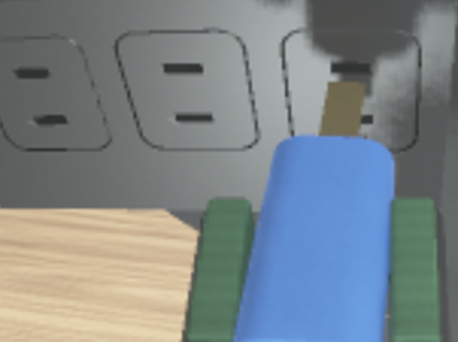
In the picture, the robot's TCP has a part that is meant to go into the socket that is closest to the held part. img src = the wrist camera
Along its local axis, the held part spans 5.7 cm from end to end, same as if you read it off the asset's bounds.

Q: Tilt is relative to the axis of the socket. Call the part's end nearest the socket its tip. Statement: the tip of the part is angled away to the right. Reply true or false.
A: true
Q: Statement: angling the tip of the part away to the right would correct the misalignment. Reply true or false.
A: false
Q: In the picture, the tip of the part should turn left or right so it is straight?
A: left
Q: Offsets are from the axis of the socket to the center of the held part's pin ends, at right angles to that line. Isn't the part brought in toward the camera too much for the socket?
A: Yes
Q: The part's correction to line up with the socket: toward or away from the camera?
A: Away
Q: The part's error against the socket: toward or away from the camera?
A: Toward
